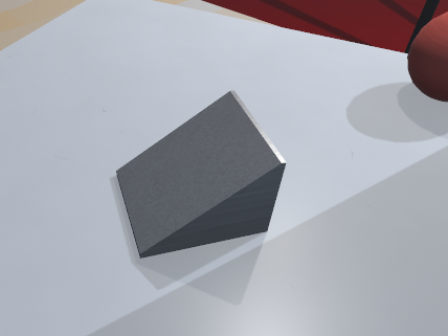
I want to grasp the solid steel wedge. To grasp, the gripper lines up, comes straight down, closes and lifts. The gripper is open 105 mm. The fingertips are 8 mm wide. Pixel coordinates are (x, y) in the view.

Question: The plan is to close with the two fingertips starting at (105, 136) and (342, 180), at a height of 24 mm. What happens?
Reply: It slips out of the fingers as they lift.
